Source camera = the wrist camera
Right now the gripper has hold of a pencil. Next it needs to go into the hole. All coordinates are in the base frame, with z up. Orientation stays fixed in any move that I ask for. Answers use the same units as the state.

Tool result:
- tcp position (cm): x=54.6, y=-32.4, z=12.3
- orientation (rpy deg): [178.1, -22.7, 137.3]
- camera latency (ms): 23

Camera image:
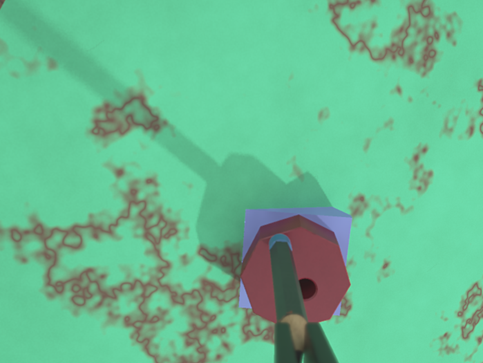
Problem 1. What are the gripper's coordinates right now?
x=54.6, y=-32.4, z=12.3
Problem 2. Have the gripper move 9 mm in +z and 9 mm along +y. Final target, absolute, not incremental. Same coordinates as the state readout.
x=54.6, y=-31.5, z=13.2
